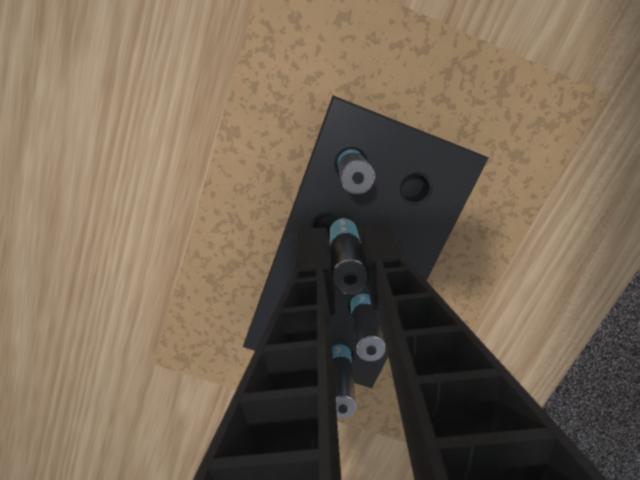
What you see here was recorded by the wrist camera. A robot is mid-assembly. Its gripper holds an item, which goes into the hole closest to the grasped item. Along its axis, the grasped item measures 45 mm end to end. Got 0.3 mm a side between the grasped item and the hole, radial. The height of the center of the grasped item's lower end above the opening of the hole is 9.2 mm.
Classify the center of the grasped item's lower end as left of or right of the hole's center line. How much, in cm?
Right, 0.68 cm
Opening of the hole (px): (326, 228)
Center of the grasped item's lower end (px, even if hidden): (343, 231)
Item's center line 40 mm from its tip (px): (349, 272)
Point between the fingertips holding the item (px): (345, 247)
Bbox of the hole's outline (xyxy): [312, 215, 339, 240]
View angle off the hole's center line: 17°
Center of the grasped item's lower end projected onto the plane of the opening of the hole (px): (342, 224)
